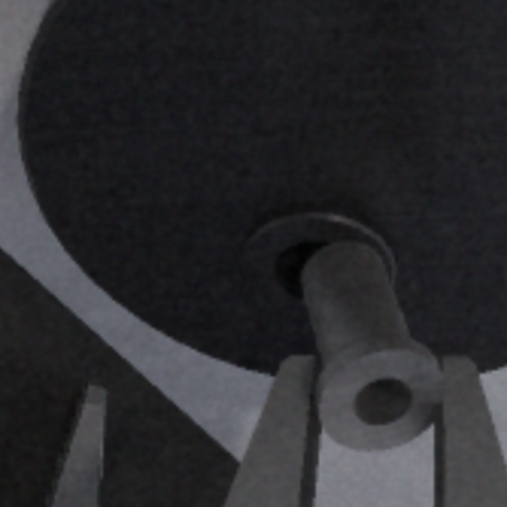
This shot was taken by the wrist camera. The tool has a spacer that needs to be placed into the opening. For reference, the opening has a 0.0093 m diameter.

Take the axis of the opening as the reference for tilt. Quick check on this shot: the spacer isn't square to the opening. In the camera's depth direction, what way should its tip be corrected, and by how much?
Toward the camera, 12°
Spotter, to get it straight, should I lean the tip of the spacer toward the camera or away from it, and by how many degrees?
Toward the camera, 12°
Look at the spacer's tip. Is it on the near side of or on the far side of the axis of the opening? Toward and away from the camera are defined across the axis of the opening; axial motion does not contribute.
Near side
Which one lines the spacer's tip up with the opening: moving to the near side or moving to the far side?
Far side
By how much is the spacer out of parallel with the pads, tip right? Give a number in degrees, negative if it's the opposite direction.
-14
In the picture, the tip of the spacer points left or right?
left
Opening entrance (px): [317, 272]
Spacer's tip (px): [342, 276]
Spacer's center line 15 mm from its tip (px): [373, 370]
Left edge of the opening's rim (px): [273, 268]
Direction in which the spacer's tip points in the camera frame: [-0.23, -0.47, 0.85]
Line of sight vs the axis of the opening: 47 deg
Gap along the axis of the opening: 1 mm
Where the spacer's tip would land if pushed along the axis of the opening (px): [343, 265]
